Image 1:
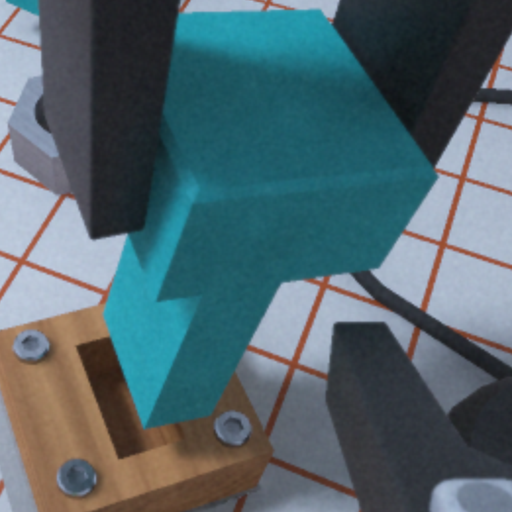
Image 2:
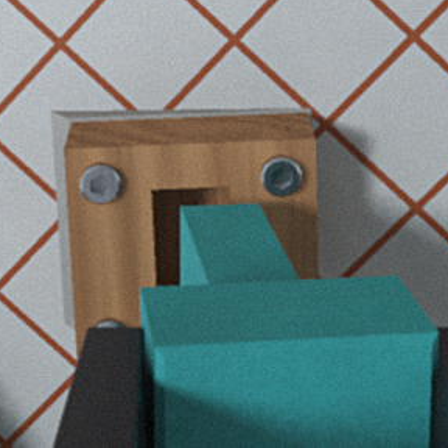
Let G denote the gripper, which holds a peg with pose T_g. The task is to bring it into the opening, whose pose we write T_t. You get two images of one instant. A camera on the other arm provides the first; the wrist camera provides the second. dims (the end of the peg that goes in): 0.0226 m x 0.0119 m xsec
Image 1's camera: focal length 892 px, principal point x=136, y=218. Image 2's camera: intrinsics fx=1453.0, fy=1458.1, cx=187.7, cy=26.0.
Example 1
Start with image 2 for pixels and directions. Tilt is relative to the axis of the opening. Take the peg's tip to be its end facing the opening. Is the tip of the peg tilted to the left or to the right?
The tip is tilted to the left.
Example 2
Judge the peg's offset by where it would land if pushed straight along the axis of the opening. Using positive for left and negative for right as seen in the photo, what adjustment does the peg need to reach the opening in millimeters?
+4 mm
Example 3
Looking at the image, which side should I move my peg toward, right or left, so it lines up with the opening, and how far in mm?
Left, 4 mm
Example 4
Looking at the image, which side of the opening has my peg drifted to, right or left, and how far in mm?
Right, 4 mm
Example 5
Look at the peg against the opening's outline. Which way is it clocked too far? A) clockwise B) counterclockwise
A
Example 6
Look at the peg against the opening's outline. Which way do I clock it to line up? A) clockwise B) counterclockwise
B
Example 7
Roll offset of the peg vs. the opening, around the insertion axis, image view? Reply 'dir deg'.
cw 2
